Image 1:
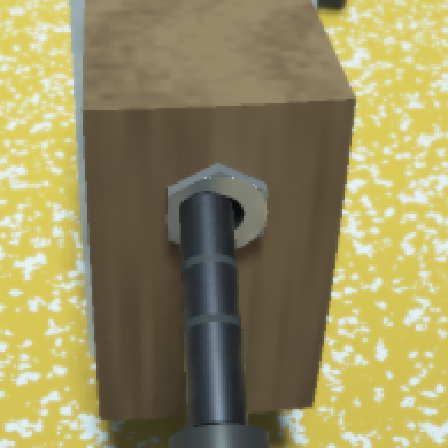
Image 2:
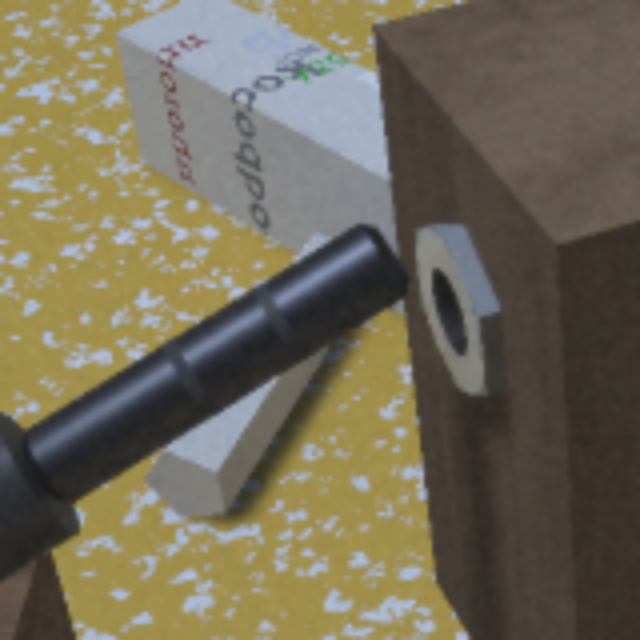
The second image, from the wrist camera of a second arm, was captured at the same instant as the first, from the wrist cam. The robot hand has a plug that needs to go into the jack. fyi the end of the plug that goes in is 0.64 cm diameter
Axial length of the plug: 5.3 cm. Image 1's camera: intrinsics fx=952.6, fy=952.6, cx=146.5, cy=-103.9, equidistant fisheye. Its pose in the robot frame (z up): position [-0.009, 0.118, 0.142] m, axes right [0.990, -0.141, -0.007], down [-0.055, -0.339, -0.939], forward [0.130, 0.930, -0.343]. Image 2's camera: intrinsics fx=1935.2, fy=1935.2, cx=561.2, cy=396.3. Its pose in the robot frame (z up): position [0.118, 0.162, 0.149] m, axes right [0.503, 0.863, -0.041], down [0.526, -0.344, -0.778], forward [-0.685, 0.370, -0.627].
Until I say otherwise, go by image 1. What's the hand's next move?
Tilt the plug's rear end 5.1 degrees to the right and 20.2 degrees toward the viewer, pivoting on its tip. Shift the plug 1 mm to the right and 5 mm away from the viewer. Then slide it straight in.
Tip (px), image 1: [205, 200]
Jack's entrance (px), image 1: [217, 216]
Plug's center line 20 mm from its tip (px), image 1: [214, 353]
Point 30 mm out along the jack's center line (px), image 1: [248, 396]
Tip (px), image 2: [393, 252]
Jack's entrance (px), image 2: [449, 312]
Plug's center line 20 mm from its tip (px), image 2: [158, 399]
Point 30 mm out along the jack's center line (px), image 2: [49, 433]
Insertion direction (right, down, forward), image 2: [0.91, -0.29, 0.30]
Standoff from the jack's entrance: 3 mm
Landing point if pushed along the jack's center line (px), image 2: [434, 241]
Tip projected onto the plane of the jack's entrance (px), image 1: [202, 184]
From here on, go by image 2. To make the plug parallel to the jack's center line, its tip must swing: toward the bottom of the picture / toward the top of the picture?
Down
